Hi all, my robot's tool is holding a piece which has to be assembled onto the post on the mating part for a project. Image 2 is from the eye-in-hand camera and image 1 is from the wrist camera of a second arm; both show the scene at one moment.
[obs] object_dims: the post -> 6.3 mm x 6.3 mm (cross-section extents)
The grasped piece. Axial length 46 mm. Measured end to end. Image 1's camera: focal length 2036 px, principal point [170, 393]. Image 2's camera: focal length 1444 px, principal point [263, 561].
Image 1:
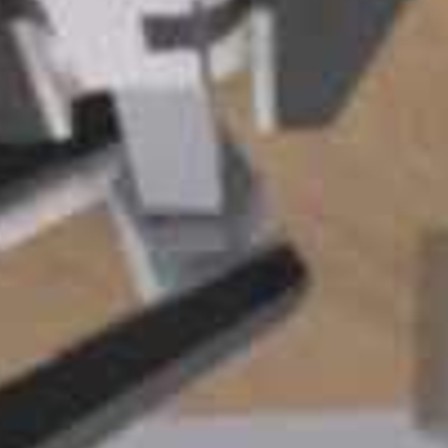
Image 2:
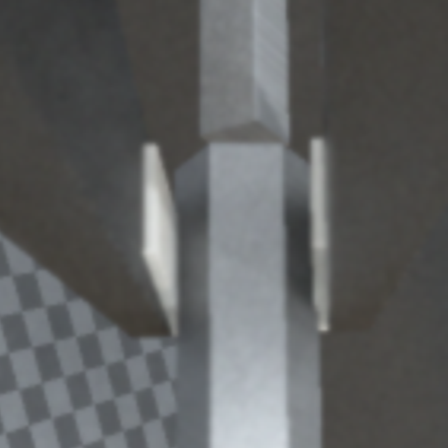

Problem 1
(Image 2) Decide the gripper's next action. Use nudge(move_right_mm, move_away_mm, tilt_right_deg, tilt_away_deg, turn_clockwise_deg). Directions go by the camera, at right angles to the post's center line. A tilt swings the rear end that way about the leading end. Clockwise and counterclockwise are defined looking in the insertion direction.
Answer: nudge(0.0, -0.1, 0, 0, 0)
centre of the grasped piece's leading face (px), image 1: [184, 185]
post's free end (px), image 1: [182, 176]
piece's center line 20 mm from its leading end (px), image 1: [195, 243]
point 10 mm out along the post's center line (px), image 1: [188, 208]
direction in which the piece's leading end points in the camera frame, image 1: [-0.05, -0.17, -0.98]
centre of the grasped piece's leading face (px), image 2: [245, 167]
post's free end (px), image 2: [245, 140]
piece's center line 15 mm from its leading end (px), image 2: [247, 321]
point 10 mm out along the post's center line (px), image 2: [246, 241]
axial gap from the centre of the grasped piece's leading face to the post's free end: 3 mm
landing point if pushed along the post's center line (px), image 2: [245, 140]
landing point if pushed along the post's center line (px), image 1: [183, 176]
